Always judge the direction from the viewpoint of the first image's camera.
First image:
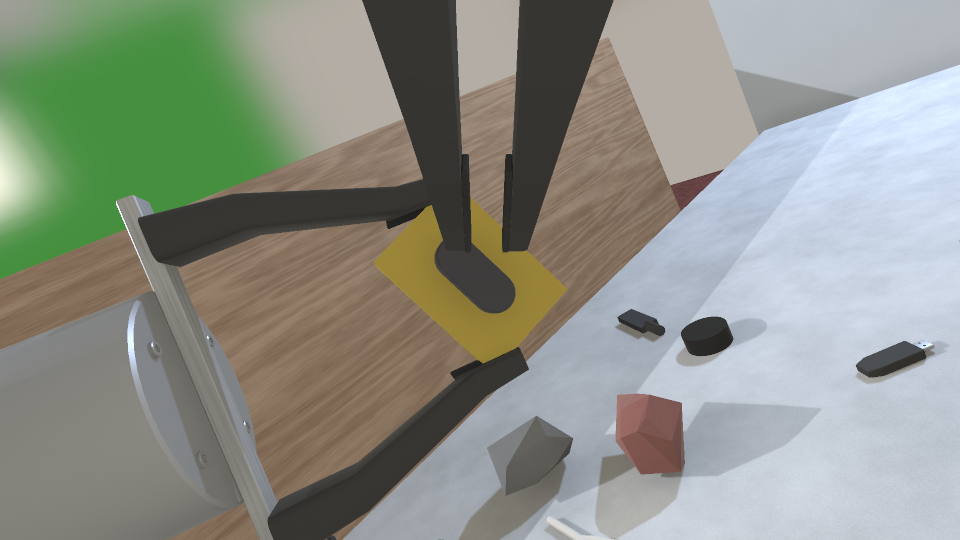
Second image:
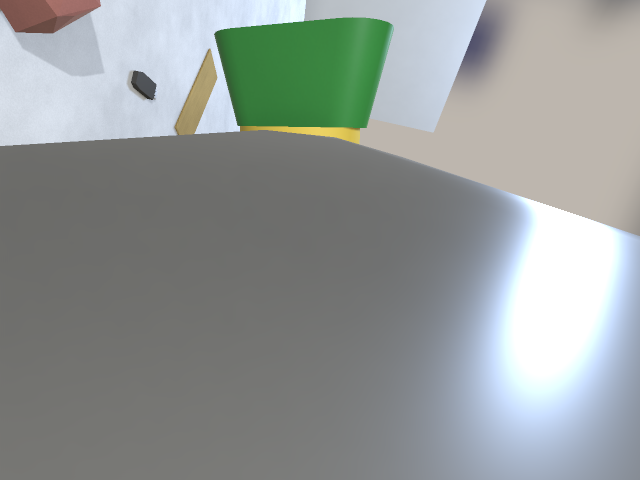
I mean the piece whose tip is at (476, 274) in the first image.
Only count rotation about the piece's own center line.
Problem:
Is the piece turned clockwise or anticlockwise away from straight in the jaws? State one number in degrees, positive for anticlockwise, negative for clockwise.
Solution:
24
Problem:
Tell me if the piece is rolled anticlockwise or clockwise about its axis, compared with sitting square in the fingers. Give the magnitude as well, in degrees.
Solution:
Anticlockwise, 24 deg
